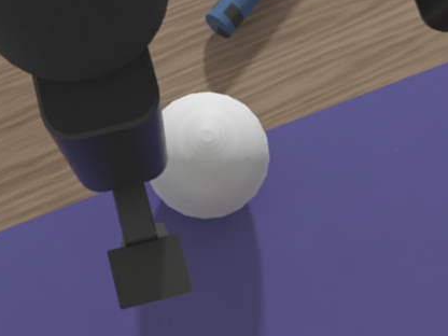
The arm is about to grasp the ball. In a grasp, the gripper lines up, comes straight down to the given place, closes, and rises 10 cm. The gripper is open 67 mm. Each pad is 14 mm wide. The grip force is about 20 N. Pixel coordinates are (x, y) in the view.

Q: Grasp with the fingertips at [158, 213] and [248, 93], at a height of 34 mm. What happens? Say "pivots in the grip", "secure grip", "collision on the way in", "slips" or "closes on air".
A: secure grip
